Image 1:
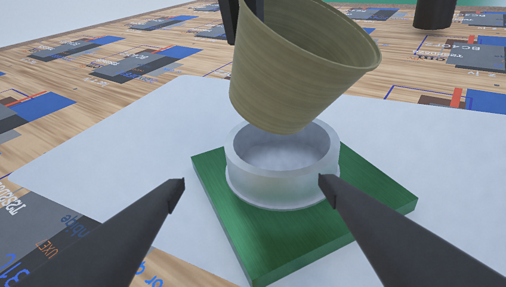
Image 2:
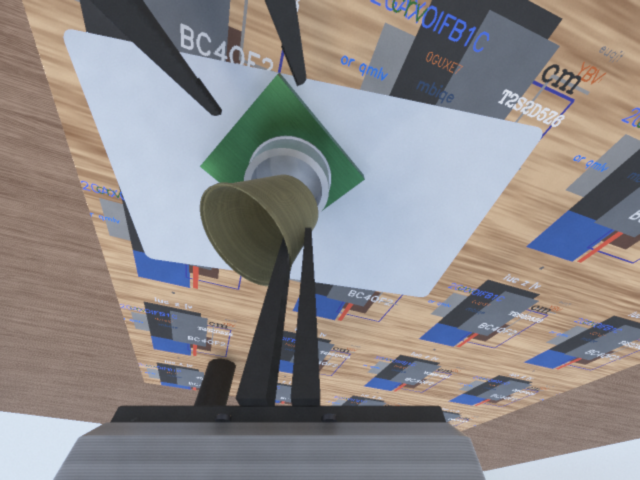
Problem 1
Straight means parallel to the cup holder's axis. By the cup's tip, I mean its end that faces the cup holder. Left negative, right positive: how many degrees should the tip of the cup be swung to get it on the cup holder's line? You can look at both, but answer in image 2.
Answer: -27°
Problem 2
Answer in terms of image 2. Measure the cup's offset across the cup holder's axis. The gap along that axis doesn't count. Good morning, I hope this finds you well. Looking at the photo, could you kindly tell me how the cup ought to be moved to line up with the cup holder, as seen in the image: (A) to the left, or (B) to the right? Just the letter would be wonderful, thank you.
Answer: A
